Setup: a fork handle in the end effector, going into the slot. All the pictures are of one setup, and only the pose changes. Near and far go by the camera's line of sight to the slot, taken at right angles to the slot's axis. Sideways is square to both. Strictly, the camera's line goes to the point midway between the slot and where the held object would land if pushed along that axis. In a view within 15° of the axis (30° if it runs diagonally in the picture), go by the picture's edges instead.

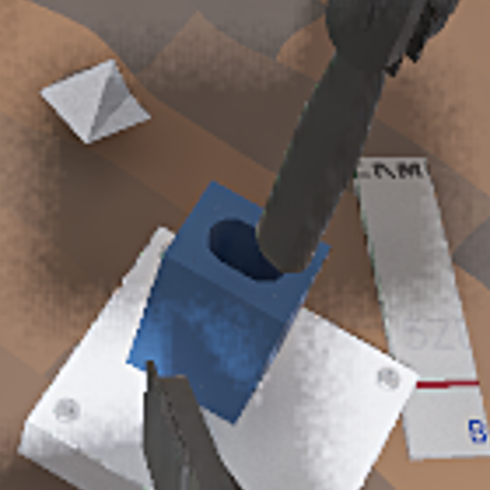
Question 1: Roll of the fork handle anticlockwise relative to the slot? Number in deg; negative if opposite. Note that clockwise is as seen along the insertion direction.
-20.7
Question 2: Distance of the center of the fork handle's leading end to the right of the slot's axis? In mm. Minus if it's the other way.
5.2
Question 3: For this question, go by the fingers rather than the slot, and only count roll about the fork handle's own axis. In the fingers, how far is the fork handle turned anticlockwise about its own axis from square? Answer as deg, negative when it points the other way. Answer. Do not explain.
0.0
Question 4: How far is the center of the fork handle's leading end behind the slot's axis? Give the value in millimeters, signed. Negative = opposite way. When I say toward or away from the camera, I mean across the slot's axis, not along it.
-3.9
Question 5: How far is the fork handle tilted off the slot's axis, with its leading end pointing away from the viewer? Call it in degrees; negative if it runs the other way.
3.1
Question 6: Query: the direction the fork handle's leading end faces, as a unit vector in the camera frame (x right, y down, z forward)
[0.01, 0.47, 0.88]

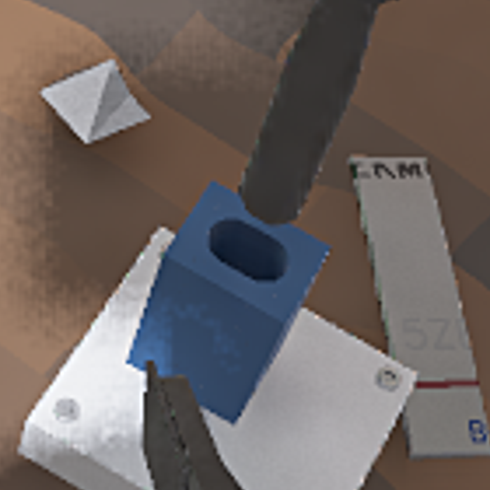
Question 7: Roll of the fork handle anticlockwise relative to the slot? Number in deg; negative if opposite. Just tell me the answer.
0.0
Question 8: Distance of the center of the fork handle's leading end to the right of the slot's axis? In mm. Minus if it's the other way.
0.0
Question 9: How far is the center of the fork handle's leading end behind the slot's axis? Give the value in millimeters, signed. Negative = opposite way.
0.0
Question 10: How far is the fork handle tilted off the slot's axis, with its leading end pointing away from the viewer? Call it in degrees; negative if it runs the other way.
0.0
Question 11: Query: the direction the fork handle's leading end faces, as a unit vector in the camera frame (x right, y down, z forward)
[-0.02, 0.51, 0.86]

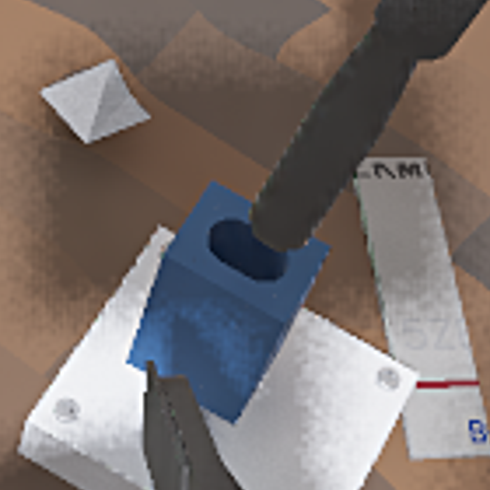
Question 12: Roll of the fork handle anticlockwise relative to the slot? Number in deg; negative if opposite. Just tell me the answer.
0.0
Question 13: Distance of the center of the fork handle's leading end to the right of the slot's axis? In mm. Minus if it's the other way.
2.7
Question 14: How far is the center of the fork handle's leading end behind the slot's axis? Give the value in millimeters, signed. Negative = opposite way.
-0.4
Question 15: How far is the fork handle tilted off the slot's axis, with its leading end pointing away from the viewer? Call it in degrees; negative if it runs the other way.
0.2
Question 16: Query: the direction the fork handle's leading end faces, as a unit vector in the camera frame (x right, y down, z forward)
[-0.11, 0.47, 0.88]

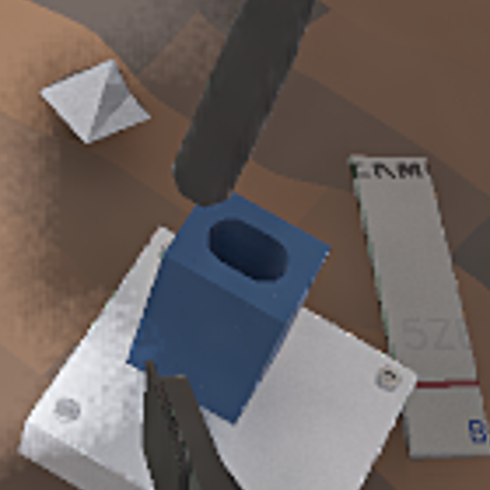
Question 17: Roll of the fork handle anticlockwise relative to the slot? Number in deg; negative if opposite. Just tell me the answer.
0.0
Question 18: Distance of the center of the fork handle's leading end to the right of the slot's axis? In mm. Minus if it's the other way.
-12.3
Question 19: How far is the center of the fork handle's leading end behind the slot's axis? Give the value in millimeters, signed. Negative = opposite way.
2.1
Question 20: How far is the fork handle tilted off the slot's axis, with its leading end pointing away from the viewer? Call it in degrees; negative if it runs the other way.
-6.7
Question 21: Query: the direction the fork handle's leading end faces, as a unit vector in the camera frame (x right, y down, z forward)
[-0.12, 0.58, 0.81]

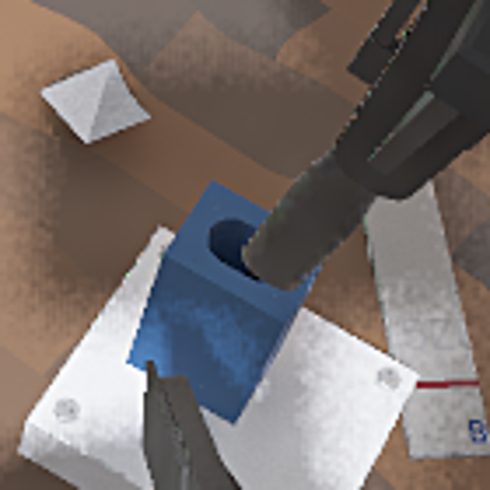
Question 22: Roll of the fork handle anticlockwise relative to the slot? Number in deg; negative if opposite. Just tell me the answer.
-0.7
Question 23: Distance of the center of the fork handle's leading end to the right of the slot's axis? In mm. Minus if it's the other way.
4.5
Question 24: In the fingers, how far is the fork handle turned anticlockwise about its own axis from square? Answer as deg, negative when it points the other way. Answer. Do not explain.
0.0
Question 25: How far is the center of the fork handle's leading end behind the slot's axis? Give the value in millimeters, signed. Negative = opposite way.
-8.6
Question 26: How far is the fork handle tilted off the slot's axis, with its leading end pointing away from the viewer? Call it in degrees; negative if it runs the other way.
15.1
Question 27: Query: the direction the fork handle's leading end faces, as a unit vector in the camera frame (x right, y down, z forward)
[0.01, 0.26, 0.97]
